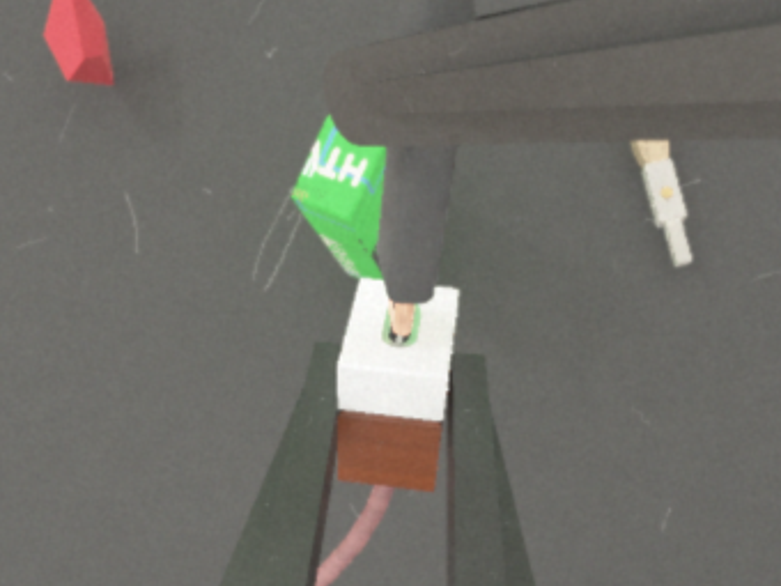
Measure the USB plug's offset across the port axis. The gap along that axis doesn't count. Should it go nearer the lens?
No
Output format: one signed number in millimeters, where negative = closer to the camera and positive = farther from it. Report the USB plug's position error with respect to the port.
-1
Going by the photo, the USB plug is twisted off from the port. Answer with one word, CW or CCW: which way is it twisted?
CCW
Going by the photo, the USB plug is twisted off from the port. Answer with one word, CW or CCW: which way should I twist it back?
CW
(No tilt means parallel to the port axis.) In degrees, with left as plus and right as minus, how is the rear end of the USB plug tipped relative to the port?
-3°
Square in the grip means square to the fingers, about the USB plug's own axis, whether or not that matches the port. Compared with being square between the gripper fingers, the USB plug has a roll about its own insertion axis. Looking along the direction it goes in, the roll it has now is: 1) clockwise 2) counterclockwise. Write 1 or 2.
1
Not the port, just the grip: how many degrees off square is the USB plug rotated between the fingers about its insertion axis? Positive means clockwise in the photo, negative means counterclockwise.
31°
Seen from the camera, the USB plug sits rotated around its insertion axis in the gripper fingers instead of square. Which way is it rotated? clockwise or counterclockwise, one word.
clockwise
